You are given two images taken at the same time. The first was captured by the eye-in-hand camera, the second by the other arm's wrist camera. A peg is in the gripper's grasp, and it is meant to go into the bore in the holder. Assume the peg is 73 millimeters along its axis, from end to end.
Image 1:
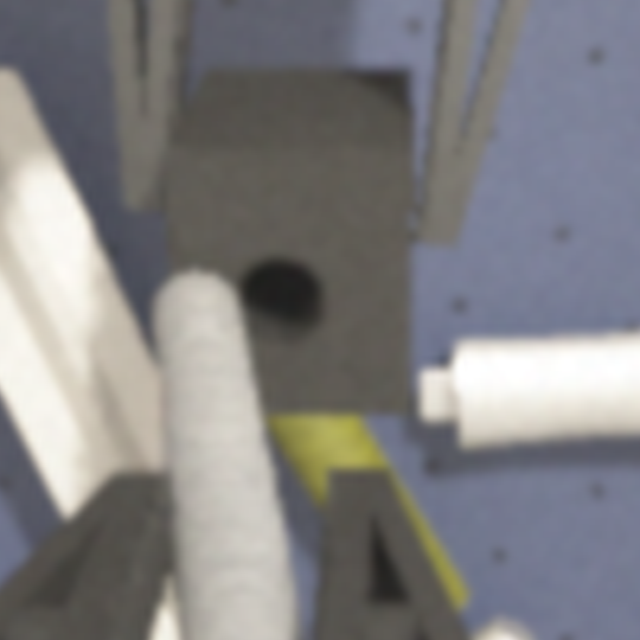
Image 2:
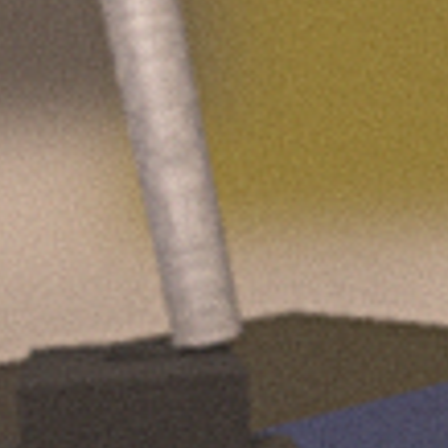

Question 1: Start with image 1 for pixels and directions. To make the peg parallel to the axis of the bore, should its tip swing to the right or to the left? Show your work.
Tip at x=196, y=313
50 mm back along its center line: x=230, y=567
If it were straight, that would be at x=113, y=556
The difference has a component of 116.4 px to the right
At about 16.1 px/mm, that's 116.4 / 16.1 = 7.2 mm
Its rear end leans asin(7.2 / 50) = 8° that way, so its tip points to the left
Answer: right
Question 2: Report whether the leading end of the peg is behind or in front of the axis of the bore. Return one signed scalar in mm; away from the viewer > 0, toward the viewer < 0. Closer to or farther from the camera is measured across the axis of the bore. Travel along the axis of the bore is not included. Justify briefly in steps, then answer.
Image 1: tip at x=196, y=313, bore at x=279, y=304
Image 2: tip at x=208, y=337, bore at x=140, y=354
Let g be the gap along the axis, d the offset away from image 1's camera, and s the offset to the right in image 1
s ≈ -6.7 mm
In image 1 it looks 2.3 mm out along the axis: 0.3 g + 0.95 d + 0.06 s = 2.3
In image 2 it looks 1.3 mm out along the axis: 0.99 g + 0.15 d + 0.04 s = 1.3
Solving: g = 1.2 mm, d = 2.5 mm
Answer: 2.5
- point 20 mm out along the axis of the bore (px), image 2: x=126, y=151
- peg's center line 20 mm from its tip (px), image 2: x=168, y=139
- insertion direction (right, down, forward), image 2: [0.05, 0.97, 0.25]
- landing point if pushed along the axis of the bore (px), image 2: x=209, y=349
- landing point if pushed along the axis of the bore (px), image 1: x=197, y=309
